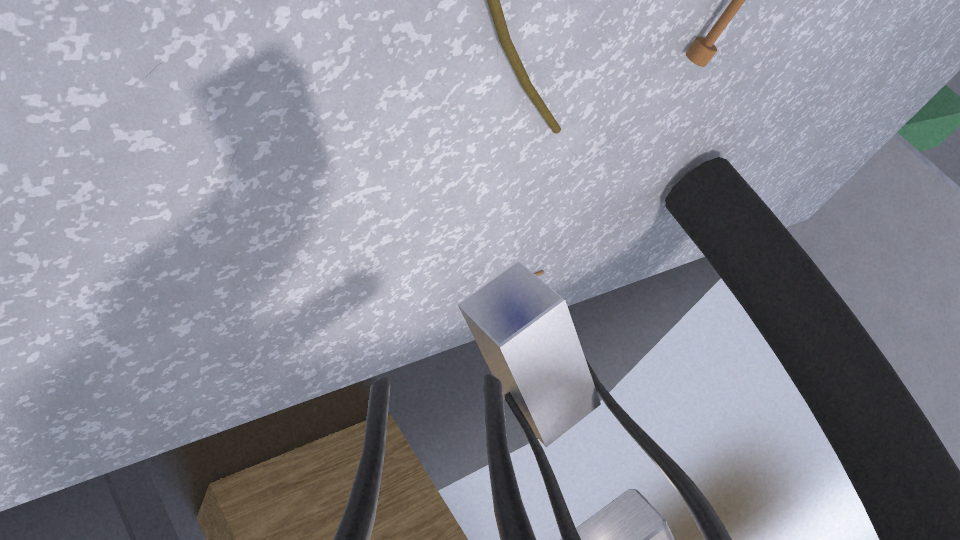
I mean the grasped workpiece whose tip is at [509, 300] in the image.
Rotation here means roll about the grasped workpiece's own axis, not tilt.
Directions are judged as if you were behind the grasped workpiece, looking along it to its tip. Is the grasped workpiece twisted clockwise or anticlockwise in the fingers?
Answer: clockwise
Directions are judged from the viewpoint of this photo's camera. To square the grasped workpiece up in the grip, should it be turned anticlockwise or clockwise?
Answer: clockwise
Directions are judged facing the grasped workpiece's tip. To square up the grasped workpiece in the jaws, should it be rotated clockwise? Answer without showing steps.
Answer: yes
